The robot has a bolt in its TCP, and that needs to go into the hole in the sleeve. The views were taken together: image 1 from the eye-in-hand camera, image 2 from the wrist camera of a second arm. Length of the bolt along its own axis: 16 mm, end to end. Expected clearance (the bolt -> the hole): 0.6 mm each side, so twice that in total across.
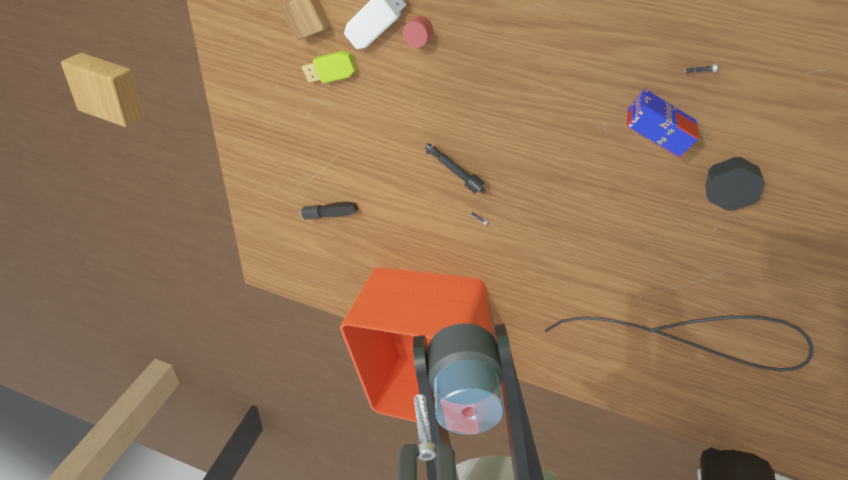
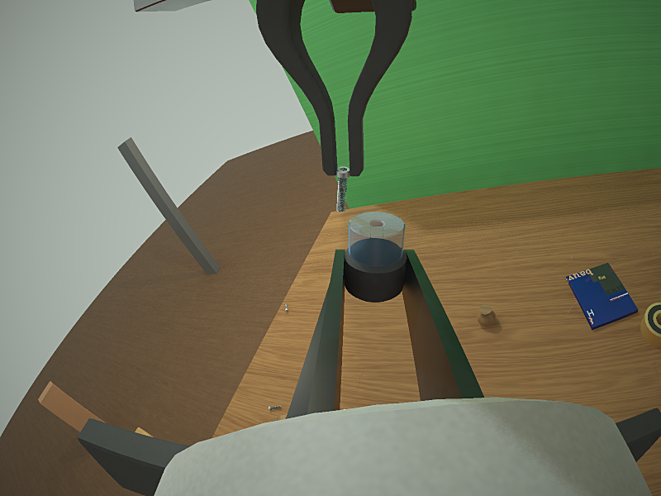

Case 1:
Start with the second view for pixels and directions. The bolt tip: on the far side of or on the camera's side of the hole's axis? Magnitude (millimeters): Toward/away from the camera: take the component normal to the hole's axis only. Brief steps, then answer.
The second view: tip at (340, 210), hole at (377, 222)
The first view: tip at (419, 397), hole at (469, 413)
Let g be the gap along the axis, d the offset away from the second view's camera, and s the offset to the right in the second view
s ≈ -12.1 mm
In the second view it looks 3.9 mm out along the axis: 0.89 g + 0.45 d + 0.03 s = 3.9
In the first view it looks -5.1 mm out along the axis: 0.78 g - 0.63 d - 0.02 s = -5.1
Solving: g = 0.3 mm, d = 8.9 mm
Answer: Far side, 8.9 mm
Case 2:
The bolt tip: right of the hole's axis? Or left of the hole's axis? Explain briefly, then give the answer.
Tip at (340, 210), hole at (377, 222)
Gap along the axis ≈ 0.4 mm
Pushed straight in, it lands at (340, 211)
Its miss has a component of 36.5 px left
Scale that way ≈ 3.0 px/mm
Offset = 36.5 / 3.0 = 12.2 mm
Answer: Left
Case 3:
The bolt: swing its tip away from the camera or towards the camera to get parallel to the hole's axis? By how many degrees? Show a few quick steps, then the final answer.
Tip at (340, 210)
10 mm back along its center line: (342, 184)
If it were straight, that would be at (340, 182)
The difference has a component of 1.5 px towards the camera
At about 1.03 px/mm, that's 1.5 / 1.03 = 1.5 mm
Its rear end leans asin(1.5 / 10) = 9° that way, so its tip points away from the camera
Answer: Towards, 9°
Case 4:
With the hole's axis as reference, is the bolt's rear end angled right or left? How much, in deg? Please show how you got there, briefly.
Tip at (340, 210)
10 mm back along its center line: (342, 184)
If it were straight, that would be at (340, 182)
The difference has a component of 2.4 px right
At about 3.02 px/mm, that's 2.4 / 3.02 = 0.8 mm
Its rear end leans asin(0.8 / 10) = 5° that way, so its tip points left
Answer: Right, 5°
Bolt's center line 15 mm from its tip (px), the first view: (426, 453)
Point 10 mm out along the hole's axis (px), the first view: (473, 446)
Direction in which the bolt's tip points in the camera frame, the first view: [-0.12, -0.62, 0.77]
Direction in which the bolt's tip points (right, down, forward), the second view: [-0.04, 0.77, 0.64]
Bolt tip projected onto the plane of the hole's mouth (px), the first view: (419, 396)
